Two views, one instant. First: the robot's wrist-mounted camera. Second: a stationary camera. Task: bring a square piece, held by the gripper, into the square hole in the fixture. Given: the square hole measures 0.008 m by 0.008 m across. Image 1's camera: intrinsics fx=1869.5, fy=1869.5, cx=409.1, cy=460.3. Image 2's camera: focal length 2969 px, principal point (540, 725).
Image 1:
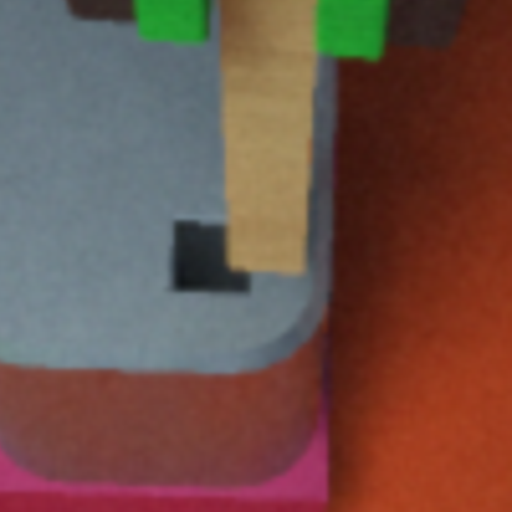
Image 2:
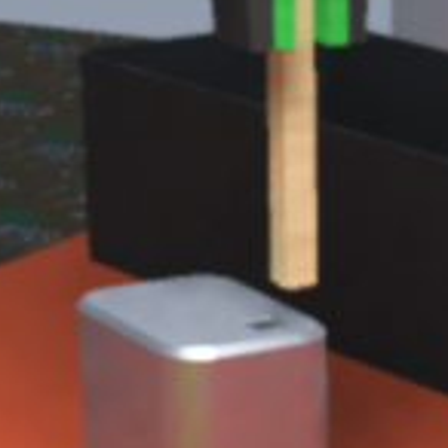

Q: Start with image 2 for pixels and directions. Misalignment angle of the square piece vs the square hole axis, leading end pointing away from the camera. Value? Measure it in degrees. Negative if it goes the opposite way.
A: 0
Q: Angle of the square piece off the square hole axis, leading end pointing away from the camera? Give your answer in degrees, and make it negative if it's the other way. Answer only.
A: 0
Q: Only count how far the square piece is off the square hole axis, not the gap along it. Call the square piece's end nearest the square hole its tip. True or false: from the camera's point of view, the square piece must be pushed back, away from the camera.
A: False
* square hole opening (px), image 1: (210, 255)
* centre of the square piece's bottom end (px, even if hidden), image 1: (269, 239)
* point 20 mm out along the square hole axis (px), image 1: (205, 167)
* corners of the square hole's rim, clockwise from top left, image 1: (174, 219), (250, 222), (247, 292), (170, 289)
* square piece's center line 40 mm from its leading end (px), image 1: (271, 27)
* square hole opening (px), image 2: (266, 324)
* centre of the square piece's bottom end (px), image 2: (294, 283)
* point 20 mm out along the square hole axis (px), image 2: (264, 237)
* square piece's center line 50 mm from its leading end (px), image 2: (290, 61)
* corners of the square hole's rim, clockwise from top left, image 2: (242, 322), (273, 317), (290, 325), (258, 330)
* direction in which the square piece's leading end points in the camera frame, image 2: [-0.02, 0.91, 0.40]
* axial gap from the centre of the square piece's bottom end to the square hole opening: 9.1 mm
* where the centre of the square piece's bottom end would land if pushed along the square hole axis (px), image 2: (294, 322)
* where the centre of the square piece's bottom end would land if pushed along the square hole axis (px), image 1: (268, 276)
